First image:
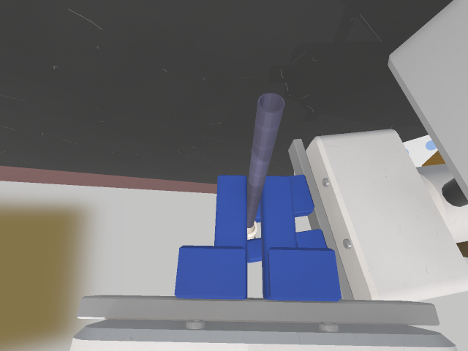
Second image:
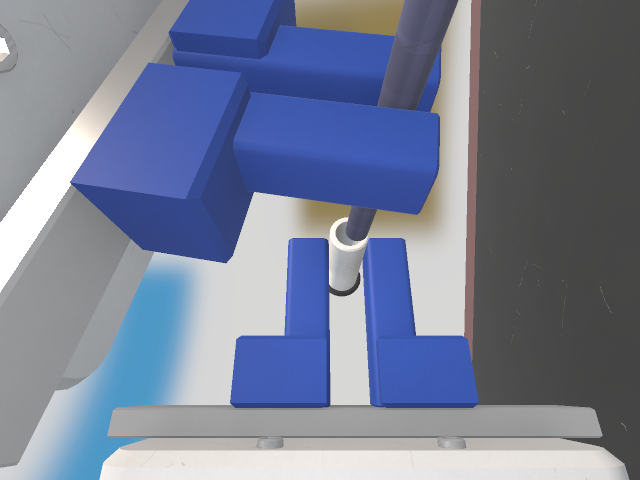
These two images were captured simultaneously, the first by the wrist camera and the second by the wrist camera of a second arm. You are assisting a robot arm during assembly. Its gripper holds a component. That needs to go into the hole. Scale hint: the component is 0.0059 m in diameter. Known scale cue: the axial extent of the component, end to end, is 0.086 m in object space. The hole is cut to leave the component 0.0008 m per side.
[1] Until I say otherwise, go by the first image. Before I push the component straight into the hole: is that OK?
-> Not yet. Swing the component's rear end 3° down in the image, pivoting on its leading end. Move the component 1.7 mm down in the image. Then guide it straight in.
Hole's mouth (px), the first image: (248, 226)
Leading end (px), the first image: (248, 222)
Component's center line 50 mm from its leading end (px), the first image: (256, 179)
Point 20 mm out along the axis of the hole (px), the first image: (250, 216)
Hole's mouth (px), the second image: (349, 233)
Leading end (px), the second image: (356, 231)
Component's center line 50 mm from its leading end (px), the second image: (418, 39)
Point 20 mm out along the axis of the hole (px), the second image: (358, 187)
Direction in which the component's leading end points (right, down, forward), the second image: [-0.06, 0.46, 0.89]
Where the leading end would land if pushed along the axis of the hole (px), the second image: (355, 234)
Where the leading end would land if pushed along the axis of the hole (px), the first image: (248, 223)
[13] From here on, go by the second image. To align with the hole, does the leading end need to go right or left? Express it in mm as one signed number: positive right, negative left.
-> -1.7
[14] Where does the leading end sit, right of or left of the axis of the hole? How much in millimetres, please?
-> Right, 1.7 mm
